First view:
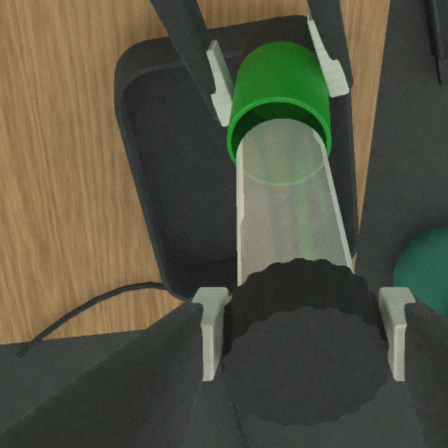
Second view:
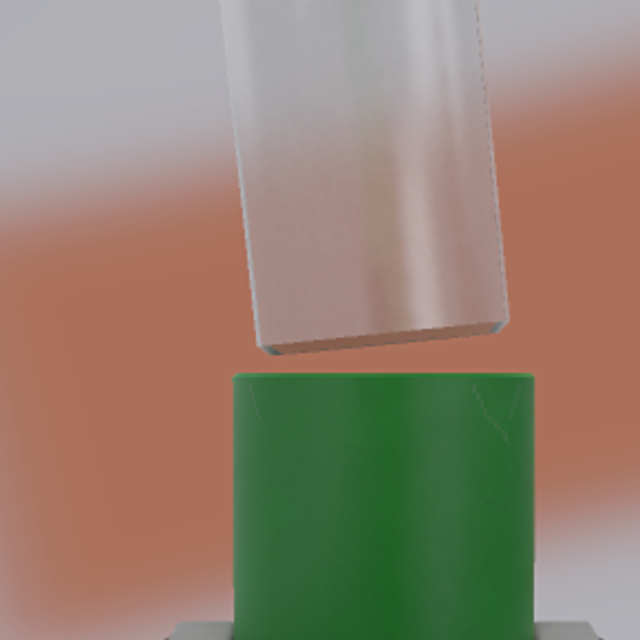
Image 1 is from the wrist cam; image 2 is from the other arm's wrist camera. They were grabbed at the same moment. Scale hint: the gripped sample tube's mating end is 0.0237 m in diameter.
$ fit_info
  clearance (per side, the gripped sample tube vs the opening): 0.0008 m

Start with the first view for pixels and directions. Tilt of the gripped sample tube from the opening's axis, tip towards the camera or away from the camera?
Away

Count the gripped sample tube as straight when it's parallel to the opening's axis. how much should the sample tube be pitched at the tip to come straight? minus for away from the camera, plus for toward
+4°

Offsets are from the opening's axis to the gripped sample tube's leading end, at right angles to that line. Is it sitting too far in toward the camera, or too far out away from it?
Too far out away from it

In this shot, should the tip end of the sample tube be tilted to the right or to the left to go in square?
It should be tilted to the right.

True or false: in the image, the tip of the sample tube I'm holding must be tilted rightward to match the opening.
True
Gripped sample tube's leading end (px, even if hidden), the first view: [281, 157]
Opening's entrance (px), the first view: [279, 144]
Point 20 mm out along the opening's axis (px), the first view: [276, 188]
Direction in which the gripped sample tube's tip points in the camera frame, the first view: [-0.09, -0.55, 0.83]
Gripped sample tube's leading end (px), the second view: [384, 344]
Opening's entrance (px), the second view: [383, 373]
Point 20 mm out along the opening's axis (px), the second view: [383, 153]
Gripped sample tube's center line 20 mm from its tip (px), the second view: [362, 128]
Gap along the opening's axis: 2.7 mm
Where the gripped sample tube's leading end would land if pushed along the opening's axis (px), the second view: [384, 373]
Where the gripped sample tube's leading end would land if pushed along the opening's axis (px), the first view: [281, 151]
